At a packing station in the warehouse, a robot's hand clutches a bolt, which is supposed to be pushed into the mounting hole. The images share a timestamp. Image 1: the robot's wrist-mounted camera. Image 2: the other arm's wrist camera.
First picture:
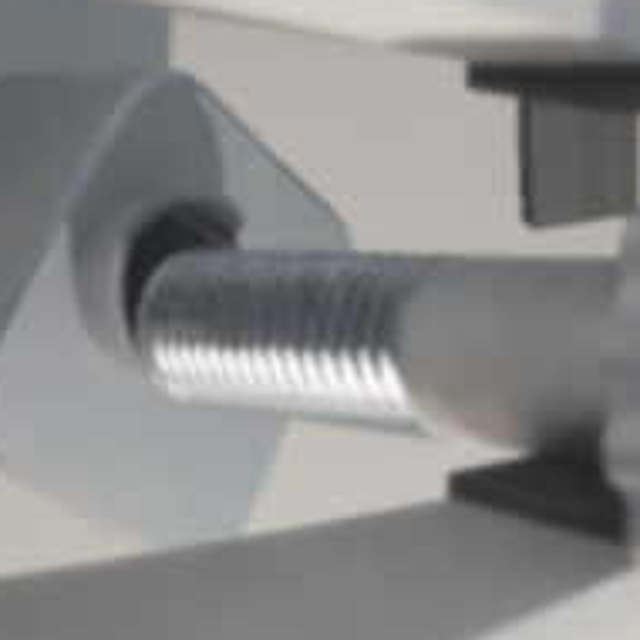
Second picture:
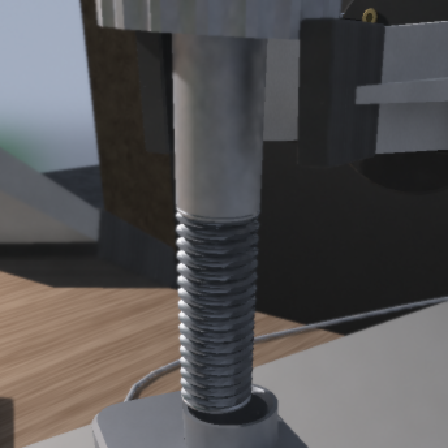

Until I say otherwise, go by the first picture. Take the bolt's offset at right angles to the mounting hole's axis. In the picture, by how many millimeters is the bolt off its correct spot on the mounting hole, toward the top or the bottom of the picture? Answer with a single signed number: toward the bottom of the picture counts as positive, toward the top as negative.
+4.6 mm
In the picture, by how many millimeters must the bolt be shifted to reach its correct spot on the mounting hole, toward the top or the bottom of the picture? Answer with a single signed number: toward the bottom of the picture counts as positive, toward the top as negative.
-4.6 mm
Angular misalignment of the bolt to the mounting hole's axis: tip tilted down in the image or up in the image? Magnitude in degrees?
down, 5 deg
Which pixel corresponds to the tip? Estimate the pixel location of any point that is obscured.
(194, 324)
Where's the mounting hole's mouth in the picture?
(191, 287)
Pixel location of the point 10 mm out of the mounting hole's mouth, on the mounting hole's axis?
(231, 296)
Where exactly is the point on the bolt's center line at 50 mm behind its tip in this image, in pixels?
(454, 348)
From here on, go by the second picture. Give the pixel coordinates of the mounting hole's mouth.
(230, 403)
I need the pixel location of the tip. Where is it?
(216, 395)
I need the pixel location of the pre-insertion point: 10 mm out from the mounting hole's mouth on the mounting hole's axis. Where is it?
(229, 370)
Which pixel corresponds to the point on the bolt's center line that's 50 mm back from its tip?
(218, 215)
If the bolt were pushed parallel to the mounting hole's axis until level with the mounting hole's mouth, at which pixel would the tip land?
(216, 398)
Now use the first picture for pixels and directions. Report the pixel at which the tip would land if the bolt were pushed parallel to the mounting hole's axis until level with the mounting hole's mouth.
(191, 324)
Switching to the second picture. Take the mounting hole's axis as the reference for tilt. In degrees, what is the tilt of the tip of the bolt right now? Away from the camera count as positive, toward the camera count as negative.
+4°
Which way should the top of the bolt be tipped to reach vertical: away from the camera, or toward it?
away
